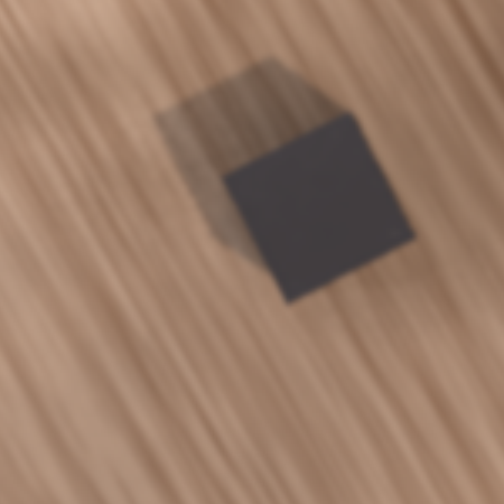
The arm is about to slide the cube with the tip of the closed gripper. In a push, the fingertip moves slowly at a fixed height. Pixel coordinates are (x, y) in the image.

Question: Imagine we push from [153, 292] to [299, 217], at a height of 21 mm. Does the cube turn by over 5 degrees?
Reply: No.
